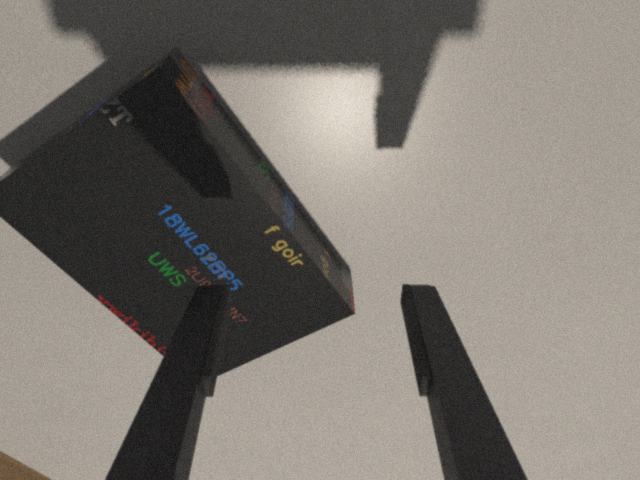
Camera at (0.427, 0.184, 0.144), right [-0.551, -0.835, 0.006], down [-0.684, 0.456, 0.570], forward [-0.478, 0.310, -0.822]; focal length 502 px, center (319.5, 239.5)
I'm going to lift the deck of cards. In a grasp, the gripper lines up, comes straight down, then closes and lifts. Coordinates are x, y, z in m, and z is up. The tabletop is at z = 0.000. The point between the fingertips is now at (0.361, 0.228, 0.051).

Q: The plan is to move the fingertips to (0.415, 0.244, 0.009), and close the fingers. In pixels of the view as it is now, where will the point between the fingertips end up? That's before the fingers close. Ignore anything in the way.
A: (155, 85)

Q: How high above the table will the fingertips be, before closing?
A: 0.009 m

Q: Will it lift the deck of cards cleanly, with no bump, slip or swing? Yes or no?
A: No

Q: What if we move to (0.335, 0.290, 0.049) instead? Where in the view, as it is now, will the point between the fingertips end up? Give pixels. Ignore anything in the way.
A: (195, 424)

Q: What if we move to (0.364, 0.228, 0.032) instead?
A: (308, 236)

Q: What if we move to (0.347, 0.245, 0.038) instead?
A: (295, 316)

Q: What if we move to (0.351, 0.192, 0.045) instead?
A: (463, 235)
